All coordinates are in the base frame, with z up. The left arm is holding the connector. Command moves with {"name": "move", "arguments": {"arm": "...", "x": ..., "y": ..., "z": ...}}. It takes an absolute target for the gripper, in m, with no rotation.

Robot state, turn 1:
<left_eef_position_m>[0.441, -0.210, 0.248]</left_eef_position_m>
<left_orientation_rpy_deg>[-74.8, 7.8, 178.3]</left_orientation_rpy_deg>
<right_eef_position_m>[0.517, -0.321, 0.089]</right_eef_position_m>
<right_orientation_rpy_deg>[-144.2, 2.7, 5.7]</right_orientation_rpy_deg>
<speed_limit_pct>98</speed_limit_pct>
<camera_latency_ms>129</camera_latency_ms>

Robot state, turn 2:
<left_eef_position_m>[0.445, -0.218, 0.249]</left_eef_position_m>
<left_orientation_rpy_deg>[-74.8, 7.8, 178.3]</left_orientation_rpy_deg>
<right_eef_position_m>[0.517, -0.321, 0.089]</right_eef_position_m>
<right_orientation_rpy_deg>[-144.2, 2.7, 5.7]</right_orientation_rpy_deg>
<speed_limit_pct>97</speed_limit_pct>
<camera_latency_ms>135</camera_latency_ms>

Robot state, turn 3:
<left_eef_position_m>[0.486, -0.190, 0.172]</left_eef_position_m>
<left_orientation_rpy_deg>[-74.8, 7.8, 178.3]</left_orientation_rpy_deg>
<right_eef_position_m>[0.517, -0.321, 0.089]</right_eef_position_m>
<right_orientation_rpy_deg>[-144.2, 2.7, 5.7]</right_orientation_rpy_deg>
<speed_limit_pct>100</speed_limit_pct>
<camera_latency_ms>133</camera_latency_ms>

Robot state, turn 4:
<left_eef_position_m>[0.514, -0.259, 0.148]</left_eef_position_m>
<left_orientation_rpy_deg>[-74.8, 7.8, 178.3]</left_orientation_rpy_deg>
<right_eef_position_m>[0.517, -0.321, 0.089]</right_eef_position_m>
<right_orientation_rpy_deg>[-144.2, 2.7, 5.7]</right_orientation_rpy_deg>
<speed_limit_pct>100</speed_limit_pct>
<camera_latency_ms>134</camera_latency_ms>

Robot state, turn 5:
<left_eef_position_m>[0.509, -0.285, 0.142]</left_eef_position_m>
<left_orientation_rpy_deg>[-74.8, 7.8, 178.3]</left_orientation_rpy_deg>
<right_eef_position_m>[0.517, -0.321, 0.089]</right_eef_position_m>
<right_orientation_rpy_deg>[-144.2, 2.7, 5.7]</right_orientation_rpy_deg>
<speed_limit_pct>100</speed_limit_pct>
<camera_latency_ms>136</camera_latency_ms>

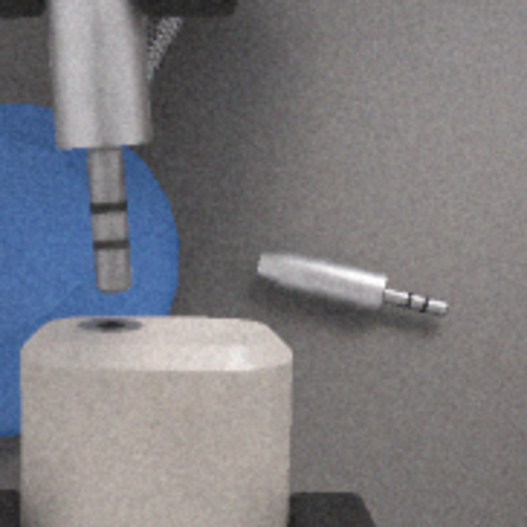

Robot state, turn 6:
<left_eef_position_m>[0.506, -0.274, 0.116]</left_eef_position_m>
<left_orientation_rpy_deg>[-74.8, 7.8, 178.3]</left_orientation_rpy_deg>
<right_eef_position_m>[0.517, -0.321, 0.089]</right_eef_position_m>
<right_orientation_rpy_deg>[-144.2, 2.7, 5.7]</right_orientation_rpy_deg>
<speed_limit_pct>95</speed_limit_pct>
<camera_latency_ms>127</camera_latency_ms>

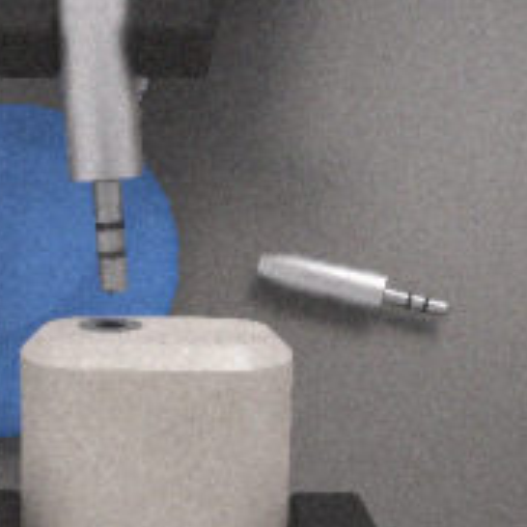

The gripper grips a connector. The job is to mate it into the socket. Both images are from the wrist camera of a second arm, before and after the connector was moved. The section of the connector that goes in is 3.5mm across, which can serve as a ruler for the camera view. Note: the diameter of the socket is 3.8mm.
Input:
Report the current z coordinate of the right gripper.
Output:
0.089 m
